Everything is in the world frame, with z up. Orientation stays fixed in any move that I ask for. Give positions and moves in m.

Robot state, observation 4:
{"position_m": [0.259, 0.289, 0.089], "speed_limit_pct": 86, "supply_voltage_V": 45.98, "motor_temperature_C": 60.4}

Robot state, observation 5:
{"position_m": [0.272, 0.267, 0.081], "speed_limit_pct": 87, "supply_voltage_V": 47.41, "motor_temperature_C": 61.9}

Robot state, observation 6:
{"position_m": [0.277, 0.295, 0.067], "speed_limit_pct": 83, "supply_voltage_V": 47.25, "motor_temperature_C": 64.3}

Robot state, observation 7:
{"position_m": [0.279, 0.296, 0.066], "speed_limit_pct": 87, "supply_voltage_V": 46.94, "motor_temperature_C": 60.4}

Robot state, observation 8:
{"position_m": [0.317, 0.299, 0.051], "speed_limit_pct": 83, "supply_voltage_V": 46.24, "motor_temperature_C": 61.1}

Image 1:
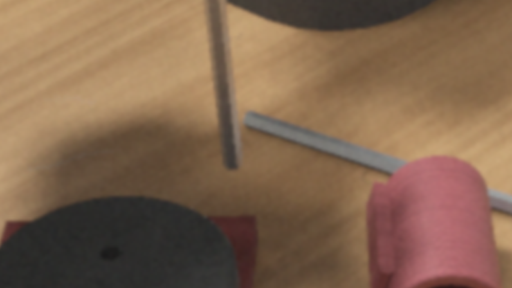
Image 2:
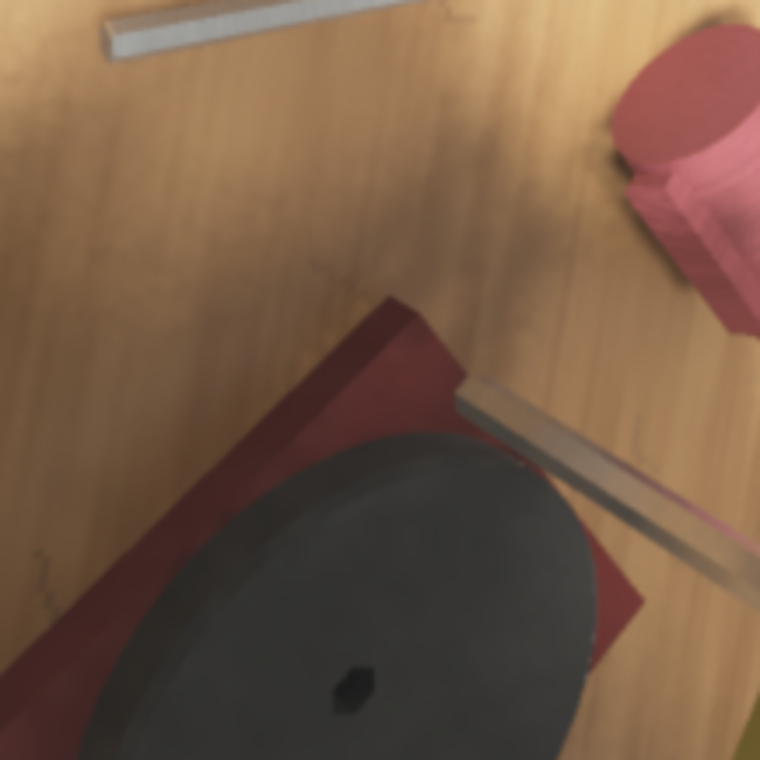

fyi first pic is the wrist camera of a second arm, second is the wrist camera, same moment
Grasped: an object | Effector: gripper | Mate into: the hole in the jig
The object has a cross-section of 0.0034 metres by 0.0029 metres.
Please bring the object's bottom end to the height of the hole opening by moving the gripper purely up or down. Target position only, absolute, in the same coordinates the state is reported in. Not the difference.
[0.317, 0.299, 0.046]

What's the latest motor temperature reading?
61.1 C

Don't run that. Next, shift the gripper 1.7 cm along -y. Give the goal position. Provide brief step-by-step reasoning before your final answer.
Now at [0.317, 0.299, 0.051]
Move by [0.000, -0.017, 0.000]
x: 0.317 + 0.000 = 0.317
y: 0.299 - 0.017 = 0.282
z: 0.051 + 0.000 = 0.051
=> [0.317, 0.282, 0.051]

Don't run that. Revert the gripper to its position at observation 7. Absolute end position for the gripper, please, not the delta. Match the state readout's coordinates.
[0.279, 0.296, 0.066]
